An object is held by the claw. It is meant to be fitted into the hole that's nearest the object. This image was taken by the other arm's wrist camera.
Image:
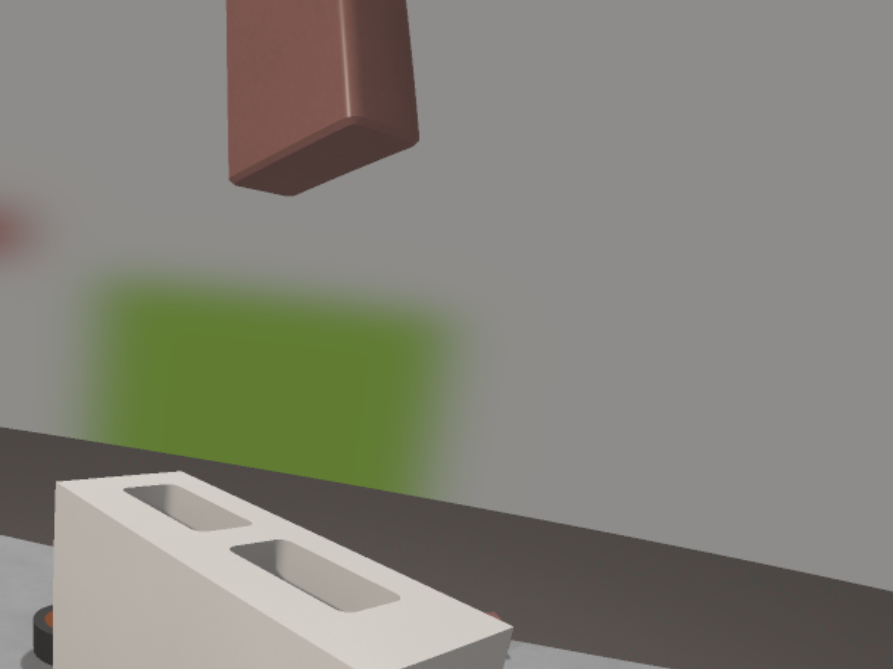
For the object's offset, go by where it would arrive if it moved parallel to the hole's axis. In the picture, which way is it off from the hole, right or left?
left
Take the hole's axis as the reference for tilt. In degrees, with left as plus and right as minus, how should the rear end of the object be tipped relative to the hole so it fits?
-9°
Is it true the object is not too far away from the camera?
Yes
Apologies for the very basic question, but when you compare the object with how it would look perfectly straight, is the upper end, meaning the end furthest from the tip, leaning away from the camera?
Yes
